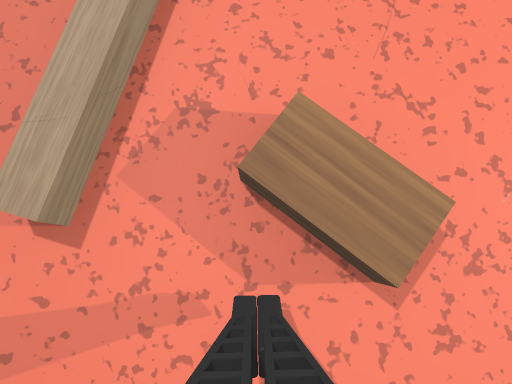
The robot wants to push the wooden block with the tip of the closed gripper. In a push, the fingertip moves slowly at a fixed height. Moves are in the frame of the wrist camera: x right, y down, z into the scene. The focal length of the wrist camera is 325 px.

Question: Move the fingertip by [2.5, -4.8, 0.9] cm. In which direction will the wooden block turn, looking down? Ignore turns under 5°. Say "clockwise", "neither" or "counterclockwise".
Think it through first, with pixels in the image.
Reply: The push goes from [257, 306] to [317, 184].
In the image, it goes mostly up.
The center of mass is at [337, 190].
The push's line passes left of the center of mass.
Pushing up, left of the center of mass, turns it clockwise.
Answer: clockwise

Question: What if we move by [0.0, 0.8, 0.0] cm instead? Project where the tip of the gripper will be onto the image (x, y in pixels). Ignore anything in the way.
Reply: [257, 327]

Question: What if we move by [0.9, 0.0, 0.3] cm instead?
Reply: [280, 304]
